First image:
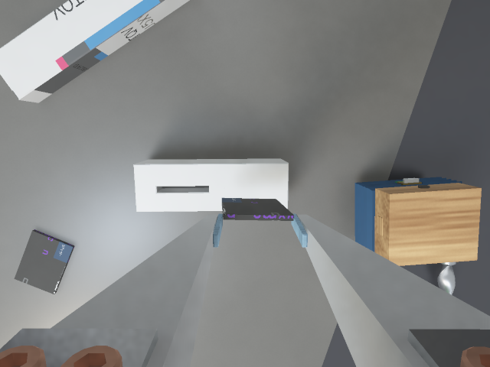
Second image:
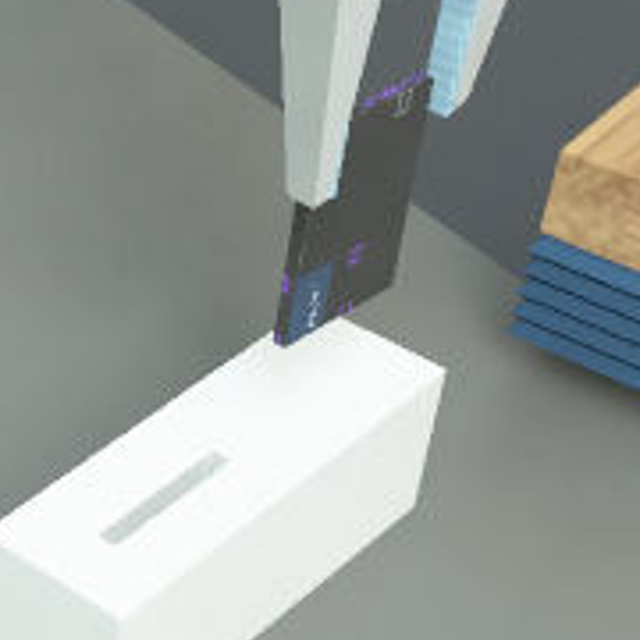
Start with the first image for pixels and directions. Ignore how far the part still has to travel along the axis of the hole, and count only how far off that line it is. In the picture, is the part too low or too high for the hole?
It's too low in the picture.

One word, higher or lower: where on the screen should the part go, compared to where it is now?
higher

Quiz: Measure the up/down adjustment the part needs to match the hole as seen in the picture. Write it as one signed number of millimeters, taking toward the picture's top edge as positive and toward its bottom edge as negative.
+2 mm

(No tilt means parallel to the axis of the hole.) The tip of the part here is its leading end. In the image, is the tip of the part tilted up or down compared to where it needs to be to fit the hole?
down

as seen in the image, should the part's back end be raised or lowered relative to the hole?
it should be lowered.

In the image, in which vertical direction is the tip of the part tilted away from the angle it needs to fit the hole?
Down

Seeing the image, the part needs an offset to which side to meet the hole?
The left

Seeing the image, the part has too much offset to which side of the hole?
The right

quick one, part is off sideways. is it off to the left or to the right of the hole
to the right

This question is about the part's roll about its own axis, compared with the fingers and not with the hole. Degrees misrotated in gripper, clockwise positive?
+2°

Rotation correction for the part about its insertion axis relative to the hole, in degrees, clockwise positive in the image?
-2

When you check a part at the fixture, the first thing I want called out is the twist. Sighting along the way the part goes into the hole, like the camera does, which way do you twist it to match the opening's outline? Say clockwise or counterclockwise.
counterclockwise

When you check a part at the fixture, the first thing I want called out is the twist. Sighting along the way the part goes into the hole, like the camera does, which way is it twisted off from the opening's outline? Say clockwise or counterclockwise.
clockwise

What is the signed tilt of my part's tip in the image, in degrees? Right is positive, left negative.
-3°

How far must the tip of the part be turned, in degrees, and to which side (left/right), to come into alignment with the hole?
3 degrees, right

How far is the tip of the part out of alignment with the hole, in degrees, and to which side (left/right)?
3 degrees, left
